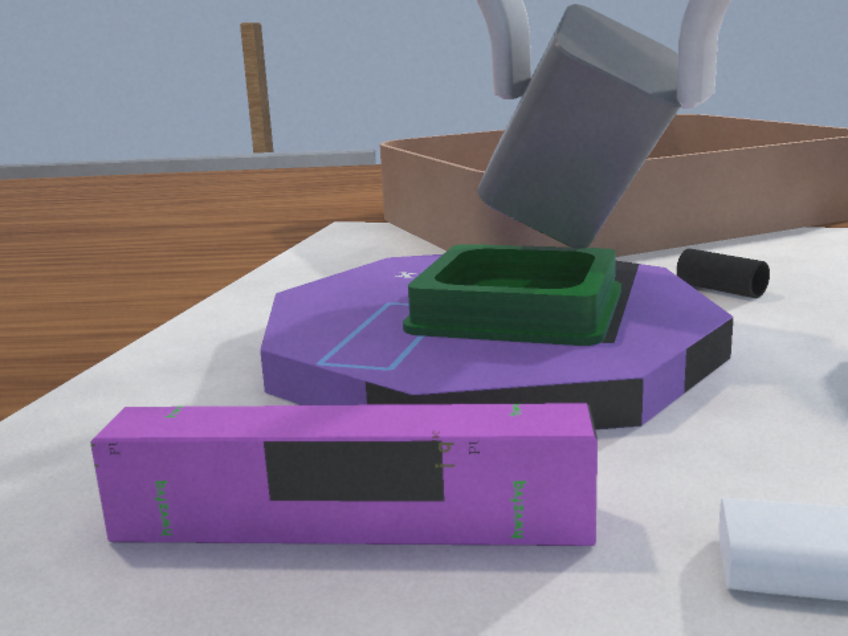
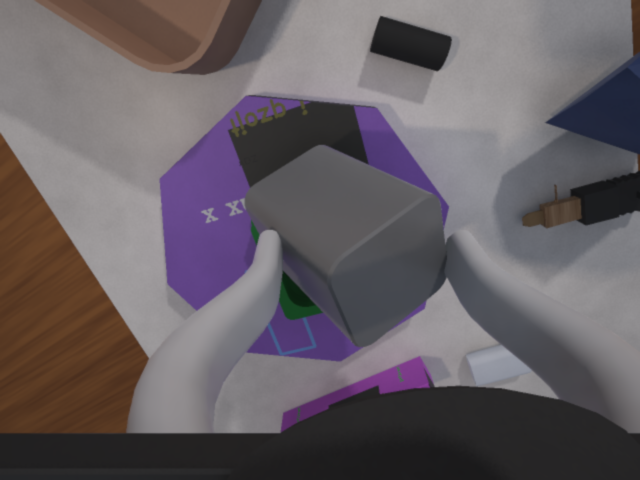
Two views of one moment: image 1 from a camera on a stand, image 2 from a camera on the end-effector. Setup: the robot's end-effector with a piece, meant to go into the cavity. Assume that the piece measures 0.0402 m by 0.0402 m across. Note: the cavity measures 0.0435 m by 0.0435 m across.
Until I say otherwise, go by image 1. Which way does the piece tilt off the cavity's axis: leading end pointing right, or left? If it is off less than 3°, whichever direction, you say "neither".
left

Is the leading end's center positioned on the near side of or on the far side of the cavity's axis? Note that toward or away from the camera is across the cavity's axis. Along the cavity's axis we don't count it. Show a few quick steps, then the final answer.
Image 1: leading end at (540, 196), cavity at (517, 266)
Image 2: leading end at (301, 207), cavity at (323, 261)
Let g be the gap along the axis, d the offset away from image 1's camera, and s the offset to the right in image 1
s ≈ 7.4 mm
In image 1 it looks 23.0 mm out along the axis: 0.97 g + 0.26 d = 23.0
In image 2 it looks -20.9 mm out along the axis: 0.43 g - 0.78 d - 0.45 s = -20.9
Solving: g = 15.4 mm, d = 31.0 mm
So: far side

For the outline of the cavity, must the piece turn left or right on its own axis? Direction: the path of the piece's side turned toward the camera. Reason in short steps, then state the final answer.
Across its leading end, its midline runs from (487, 170) to (592, 222)
Matched to the cavity, that would run from (489, 168) to (591, 225)
So it's rolled about 6° right
So: left

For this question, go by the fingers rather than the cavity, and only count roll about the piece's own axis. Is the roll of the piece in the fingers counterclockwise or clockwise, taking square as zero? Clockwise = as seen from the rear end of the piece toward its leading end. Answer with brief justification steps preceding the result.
Across its leading end, its midline runs from (487, 170) to (592, 222)
Square in the fingers, that would run from (495, 162) to (586, 231)
So it's rolled about 21° counterclockwise
So: counterclockwise

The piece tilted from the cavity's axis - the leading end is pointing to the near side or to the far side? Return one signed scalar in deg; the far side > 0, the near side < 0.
24

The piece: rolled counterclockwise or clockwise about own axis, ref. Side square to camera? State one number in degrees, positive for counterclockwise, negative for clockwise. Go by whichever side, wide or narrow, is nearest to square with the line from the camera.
6
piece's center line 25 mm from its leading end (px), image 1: (575, 135)
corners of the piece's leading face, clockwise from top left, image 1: (499, 144), (599, 193), (585, 254), (474, 200)
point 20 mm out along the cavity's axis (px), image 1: (516, 201)
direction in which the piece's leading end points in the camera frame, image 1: [-0.35, 0.67, 0.65]
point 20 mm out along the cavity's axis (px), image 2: (322, 282)
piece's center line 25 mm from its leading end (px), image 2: (337, 233)
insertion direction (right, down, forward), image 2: [0.04, -0.40, 0.92]
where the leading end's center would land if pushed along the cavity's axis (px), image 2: (304, 196)
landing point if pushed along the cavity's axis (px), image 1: (540, 242)

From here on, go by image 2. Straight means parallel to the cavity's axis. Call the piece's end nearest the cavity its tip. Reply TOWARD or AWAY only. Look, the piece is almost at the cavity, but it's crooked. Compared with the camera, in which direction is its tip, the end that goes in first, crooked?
TOWARD

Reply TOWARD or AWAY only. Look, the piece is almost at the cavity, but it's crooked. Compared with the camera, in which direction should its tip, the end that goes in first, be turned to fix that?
AWAY
